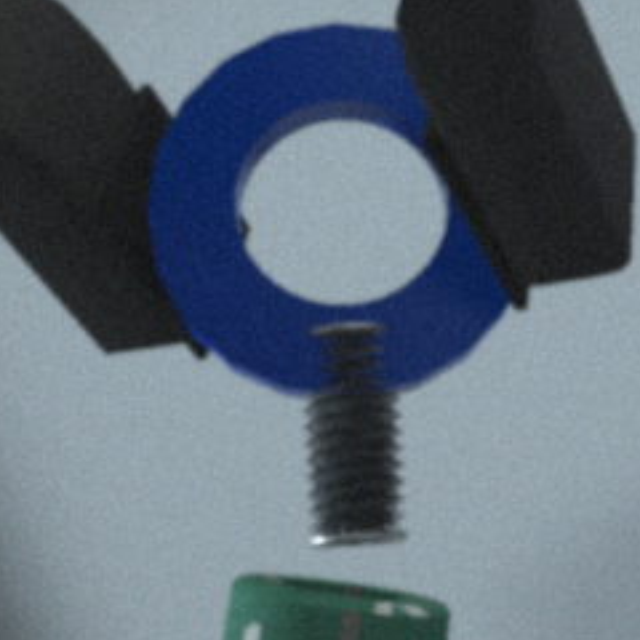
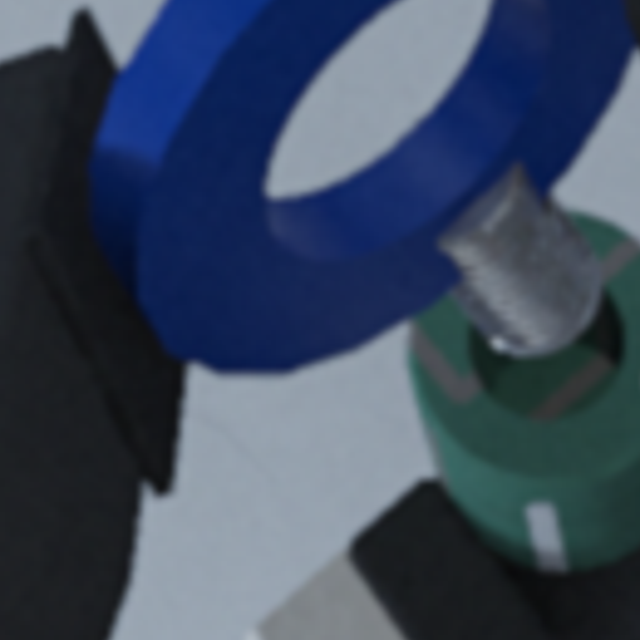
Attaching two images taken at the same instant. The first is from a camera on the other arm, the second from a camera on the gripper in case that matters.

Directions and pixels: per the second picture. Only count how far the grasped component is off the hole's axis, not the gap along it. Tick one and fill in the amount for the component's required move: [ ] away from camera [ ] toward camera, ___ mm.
Toward camera, 1.2 mm
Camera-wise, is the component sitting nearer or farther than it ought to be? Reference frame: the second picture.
farther
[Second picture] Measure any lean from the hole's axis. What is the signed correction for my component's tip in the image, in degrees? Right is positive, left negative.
-11.9°
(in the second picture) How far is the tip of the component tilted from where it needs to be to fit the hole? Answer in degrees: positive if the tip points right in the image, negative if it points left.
+11.9°
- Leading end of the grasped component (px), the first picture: [358, 544]
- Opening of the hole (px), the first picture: [342, 589]
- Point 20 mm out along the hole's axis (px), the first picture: [387, 242]
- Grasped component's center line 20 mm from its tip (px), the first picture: [342, 211]
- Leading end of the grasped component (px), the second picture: [537, 288]
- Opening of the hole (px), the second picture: [546, 339]
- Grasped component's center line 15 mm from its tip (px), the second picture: [428, 143]
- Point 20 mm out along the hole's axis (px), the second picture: [504, 118]
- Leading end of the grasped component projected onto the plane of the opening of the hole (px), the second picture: [541, 313]
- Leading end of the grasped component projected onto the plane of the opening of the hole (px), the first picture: [352, 589]
